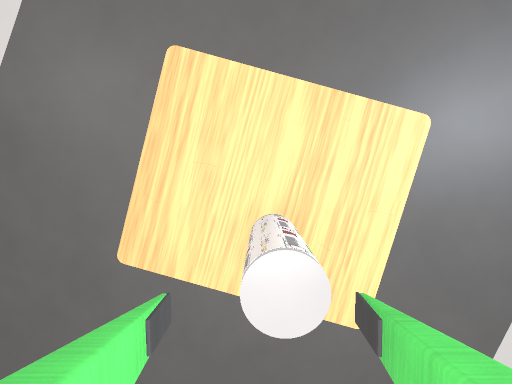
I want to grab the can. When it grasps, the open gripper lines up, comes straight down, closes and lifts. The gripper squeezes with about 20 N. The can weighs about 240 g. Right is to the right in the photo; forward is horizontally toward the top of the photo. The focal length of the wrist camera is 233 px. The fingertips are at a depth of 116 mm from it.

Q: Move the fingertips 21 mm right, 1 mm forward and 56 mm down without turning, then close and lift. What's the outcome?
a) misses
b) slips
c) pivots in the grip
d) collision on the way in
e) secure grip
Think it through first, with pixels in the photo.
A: Open fingertips: (228, 264) and (352, 263)
Their height above the table: 98 mm
Way in: clear.
The fingers overlap it by 36 mm from their tips.
Width at the pads: 54 mm
Once gripped, the pads press on it head-on.
Weight: about 240 g
Center of mass: (277, 256), 5 mm horizontally from the middle of where it's gripped
The pads can hold that.
Answer: e

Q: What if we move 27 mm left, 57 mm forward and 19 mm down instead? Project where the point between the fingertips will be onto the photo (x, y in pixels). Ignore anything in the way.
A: (214, 190)

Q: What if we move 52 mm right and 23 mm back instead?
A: (367, 353)

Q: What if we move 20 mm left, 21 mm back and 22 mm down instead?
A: (228, 320)

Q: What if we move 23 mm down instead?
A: (262, 285)
